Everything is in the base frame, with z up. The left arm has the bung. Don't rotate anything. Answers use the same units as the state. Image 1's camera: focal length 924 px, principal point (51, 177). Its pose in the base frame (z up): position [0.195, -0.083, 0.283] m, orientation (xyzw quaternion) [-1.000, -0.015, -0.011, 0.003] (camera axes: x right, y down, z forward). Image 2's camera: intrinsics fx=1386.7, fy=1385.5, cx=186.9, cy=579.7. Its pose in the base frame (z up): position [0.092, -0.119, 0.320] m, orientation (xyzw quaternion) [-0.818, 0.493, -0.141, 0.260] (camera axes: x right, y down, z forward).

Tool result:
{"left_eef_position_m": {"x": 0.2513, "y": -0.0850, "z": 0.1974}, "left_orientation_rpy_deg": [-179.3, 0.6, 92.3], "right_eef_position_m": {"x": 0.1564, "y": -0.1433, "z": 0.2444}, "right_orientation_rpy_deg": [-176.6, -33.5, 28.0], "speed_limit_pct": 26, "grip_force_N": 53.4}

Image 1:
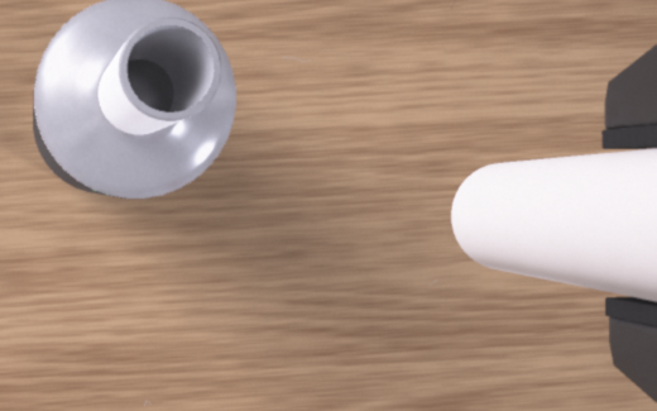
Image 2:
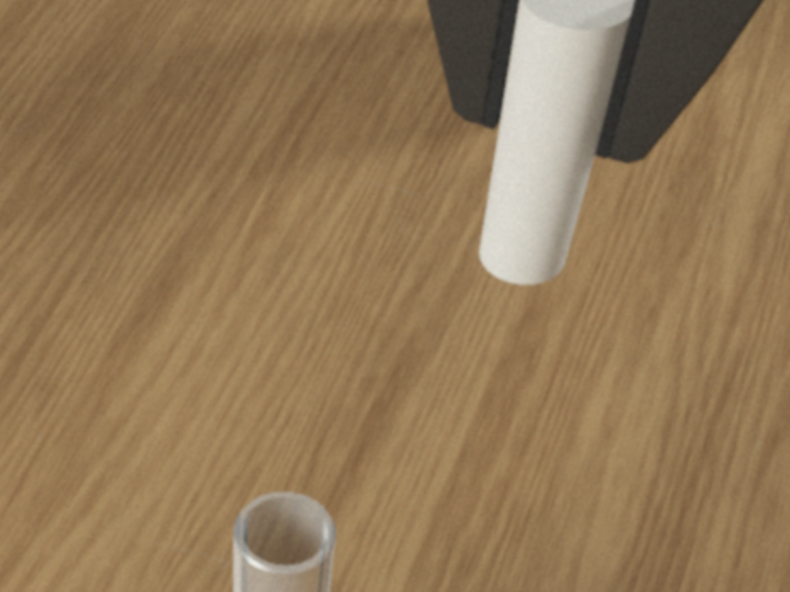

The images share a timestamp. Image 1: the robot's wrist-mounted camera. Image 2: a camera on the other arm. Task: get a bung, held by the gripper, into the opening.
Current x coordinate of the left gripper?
0.2513
